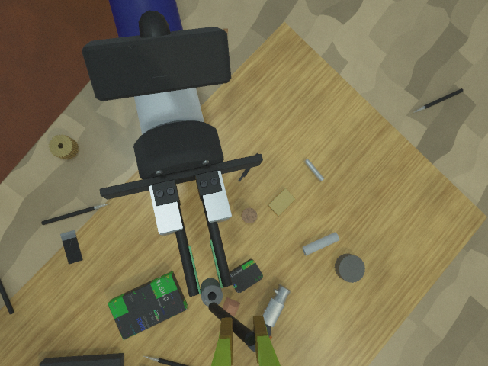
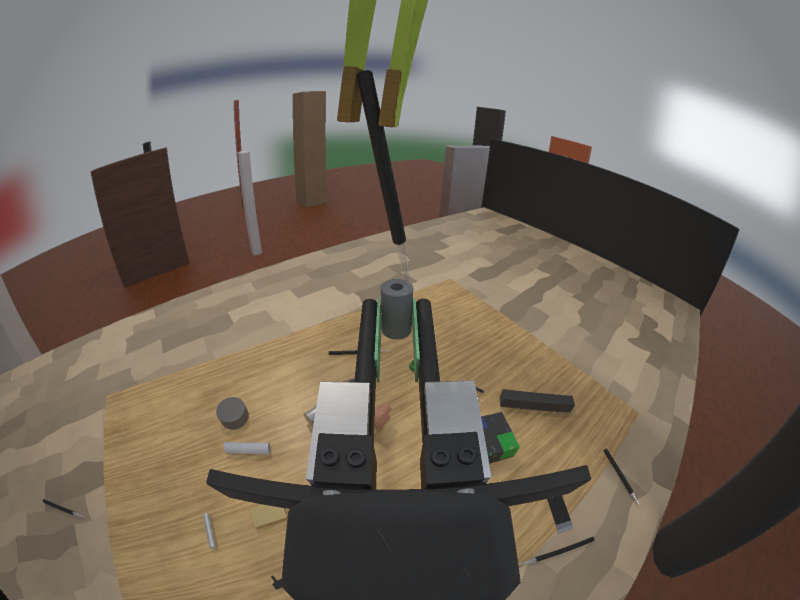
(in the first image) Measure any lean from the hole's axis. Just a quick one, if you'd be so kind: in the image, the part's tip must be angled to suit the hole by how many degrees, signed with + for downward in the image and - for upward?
-4°
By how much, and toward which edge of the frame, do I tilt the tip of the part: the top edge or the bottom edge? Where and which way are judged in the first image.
4° toward the top edge
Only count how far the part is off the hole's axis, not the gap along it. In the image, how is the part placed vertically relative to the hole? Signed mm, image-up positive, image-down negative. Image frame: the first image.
-2.5 mm
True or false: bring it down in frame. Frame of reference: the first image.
False
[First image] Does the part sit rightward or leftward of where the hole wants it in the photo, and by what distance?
Leftward, 4.8 mm
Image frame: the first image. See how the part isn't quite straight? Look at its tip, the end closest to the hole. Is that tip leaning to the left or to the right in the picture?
Left
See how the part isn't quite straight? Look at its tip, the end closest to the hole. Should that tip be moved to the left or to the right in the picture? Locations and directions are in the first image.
Right
